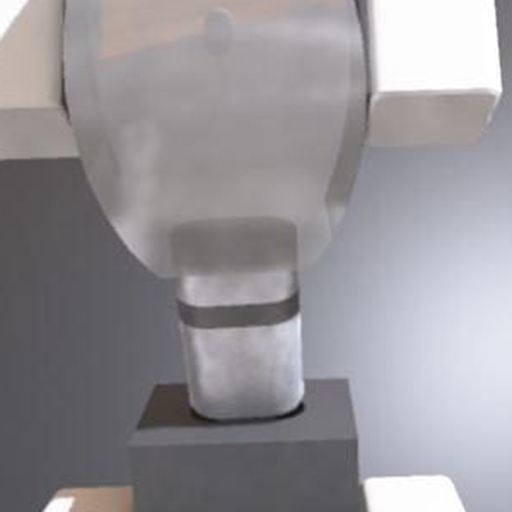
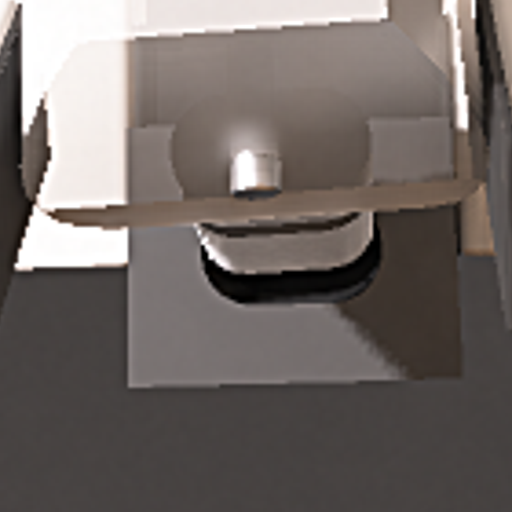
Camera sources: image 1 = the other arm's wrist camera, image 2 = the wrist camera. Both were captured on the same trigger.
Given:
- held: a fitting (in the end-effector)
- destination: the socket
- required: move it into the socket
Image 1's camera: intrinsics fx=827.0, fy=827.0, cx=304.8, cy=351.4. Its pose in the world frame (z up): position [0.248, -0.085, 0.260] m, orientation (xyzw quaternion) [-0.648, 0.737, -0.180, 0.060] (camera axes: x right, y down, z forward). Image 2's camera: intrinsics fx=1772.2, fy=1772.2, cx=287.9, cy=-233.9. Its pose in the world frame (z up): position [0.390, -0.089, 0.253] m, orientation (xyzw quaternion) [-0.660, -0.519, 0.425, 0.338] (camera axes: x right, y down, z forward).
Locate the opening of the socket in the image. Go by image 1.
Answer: (247, 408)

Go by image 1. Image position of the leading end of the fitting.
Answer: (246, 399)

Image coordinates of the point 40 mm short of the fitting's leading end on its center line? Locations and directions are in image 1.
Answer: (218, 64)

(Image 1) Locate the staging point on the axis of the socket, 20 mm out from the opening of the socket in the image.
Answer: (238, 251)

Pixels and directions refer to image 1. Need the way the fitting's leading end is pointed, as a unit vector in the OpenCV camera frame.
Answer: [0.03, 0.84, 0.55]

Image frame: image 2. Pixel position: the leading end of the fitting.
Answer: (288, 224)

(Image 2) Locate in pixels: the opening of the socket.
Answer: (291, 250)

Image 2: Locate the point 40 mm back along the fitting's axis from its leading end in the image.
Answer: (251, 59)

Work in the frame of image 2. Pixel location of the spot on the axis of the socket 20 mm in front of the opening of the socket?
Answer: (277, 259)

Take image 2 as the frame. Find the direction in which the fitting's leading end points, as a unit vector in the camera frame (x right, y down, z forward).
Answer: [0.05, 0.47, 0.88]

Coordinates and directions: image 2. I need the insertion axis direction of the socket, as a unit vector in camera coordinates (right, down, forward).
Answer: [0.05, 0.23, 0.97]

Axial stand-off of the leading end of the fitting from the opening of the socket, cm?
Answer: 0.21 cm

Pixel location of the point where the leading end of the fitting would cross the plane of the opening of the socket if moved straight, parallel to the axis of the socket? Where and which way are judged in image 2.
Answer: (289, 224)

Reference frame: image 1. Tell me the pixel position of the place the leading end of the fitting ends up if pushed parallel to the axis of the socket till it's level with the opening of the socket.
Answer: (247, 415)

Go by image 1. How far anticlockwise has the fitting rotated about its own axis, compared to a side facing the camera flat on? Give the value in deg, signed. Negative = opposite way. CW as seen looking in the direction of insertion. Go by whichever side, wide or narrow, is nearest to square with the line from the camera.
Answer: -2.7

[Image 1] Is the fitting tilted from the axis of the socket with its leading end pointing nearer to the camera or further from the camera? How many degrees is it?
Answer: further, 14.7 degrees

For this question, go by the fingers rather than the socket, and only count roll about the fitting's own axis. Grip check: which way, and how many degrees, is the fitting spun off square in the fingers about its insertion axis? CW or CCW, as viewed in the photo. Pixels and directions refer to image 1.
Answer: CCW 2.4°

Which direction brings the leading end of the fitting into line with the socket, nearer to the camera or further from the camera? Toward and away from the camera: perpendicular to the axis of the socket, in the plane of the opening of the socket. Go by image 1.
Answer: further

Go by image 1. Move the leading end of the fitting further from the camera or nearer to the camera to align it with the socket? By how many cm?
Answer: further, 0.20 cm

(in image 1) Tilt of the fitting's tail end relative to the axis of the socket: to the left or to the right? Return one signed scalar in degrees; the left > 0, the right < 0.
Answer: 1.2

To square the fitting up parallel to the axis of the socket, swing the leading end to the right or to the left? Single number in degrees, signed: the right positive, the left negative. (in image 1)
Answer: -1.2
